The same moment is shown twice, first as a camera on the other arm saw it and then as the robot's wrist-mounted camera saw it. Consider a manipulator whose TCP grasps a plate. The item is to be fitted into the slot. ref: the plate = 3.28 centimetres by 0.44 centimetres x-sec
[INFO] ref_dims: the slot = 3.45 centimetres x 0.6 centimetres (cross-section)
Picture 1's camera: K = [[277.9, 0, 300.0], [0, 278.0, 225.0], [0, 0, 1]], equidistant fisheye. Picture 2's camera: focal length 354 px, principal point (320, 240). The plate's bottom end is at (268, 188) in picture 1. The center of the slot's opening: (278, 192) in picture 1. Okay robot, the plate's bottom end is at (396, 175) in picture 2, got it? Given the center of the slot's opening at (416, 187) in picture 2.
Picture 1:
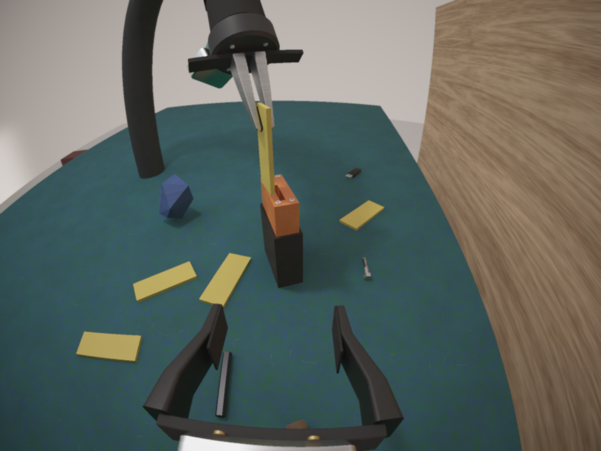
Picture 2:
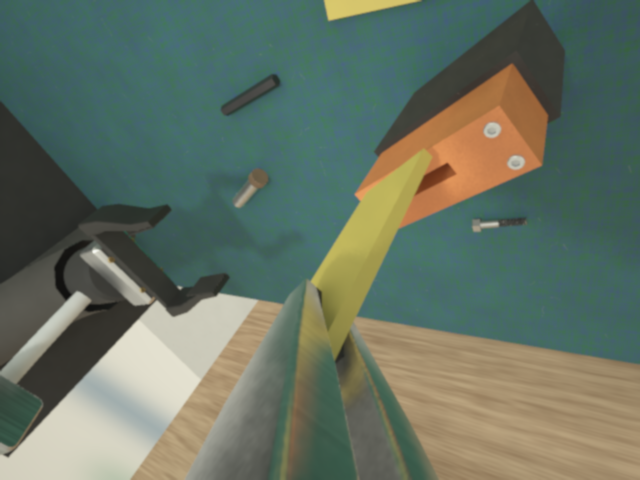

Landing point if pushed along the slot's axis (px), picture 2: (401, 167)

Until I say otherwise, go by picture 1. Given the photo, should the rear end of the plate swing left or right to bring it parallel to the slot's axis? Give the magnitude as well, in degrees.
0 degrees
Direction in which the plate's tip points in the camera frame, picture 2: [0.44, -0.66, 0.61]
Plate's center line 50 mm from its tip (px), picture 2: (345, 267)
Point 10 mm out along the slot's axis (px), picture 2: (408, 202)
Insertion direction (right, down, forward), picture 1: [0.00, 0.81, 0.59]
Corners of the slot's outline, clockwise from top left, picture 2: (381, 198), (447, 162), (457, 174), (389, 208)

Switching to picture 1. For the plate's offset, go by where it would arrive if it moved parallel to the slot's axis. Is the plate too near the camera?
Yes

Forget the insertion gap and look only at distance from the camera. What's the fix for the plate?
Move it away from the camera.

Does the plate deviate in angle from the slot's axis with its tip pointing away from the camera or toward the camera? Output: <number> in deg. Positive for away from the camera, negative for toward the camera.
0
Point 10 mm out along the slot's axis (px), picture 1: (278, 184)
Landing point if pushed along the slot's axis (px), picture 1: (268, 193)

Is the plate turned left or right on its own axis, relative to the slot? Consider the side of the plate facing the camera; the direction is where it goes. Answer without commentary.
Right

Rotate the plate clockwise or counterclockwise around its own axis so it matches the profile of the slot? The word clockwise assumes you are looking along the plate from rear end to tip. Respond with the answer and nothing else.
Clockwise
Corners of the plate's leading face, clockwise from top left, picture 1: (261, 182), (265, 181), (275, 194), (270, 195)
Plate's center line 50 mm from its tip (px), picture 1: (265, 142)
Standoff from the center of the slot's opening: 6.4 mm
